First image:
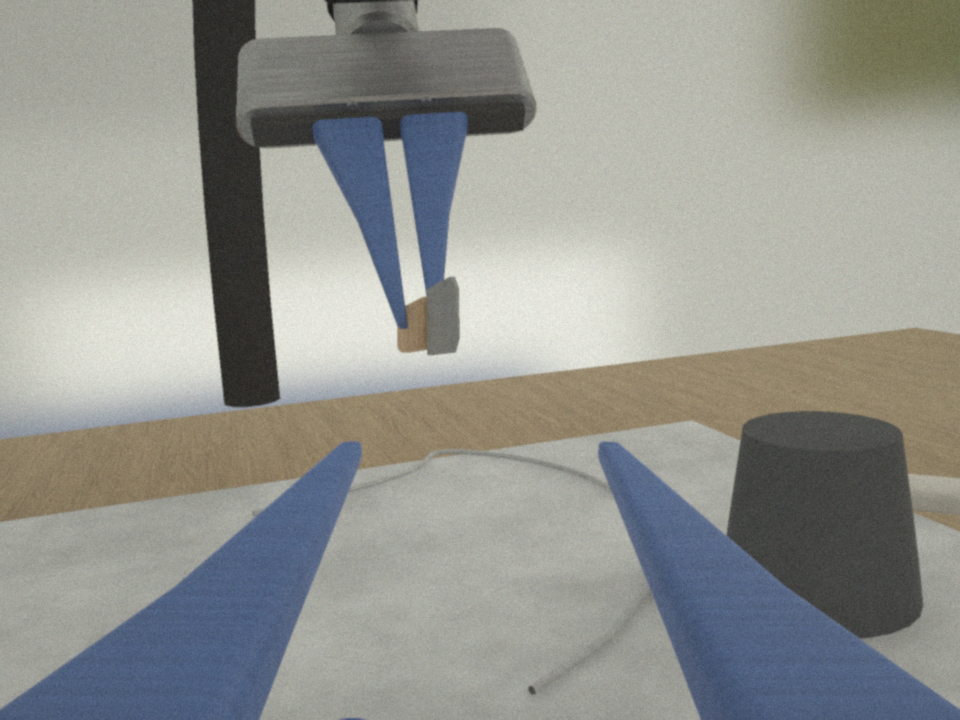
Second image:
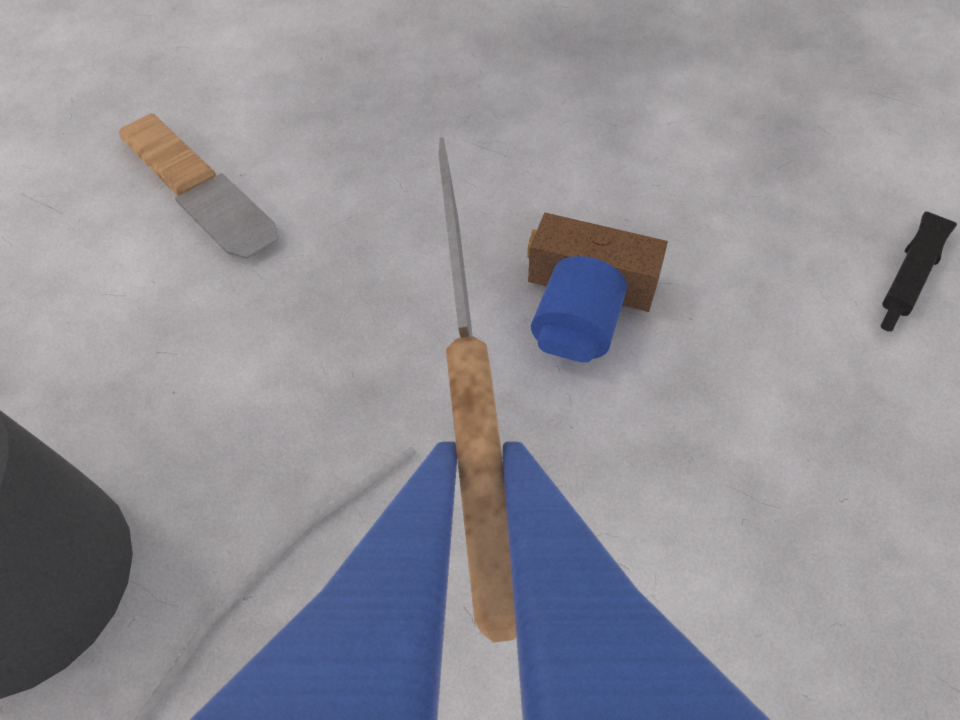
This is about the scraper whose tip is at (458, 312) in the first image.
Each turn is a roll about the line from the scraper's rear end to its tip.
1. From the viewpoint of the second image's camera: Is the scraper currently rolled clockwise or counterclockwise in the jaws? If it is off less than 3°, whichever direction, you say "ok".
counterclockwise
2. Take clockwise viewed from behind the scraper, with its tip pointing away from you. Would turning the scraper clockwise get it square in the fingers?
yes
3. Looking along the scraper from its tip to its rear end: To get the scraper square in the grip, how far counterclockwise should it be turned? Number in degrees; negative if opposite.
5
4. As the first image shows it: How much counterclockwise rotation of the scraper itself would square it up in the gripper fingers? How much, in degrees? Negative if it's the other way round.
5
